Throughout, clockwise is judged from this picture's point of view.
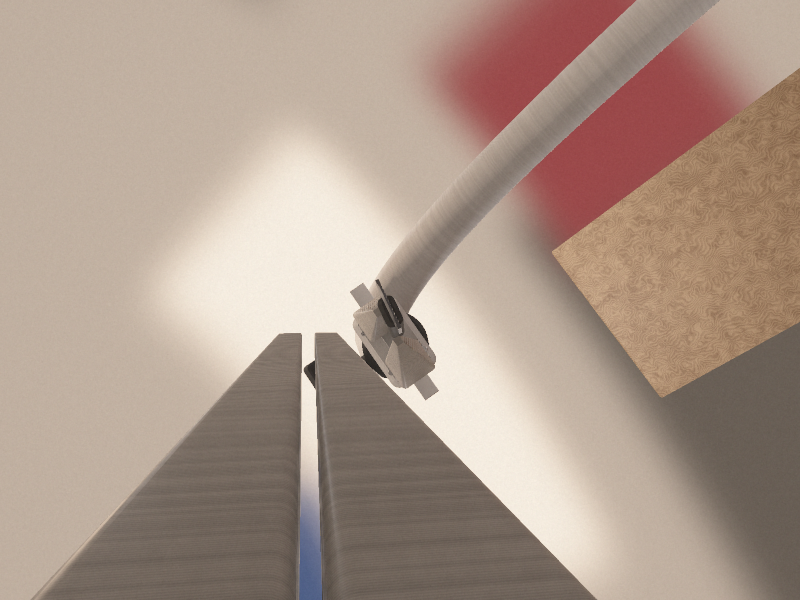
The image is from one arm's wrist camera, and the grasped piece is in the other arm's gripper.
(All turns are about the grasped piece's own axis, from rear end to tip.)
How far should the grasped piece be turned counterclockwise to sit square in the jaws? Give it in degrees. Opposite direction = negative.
10
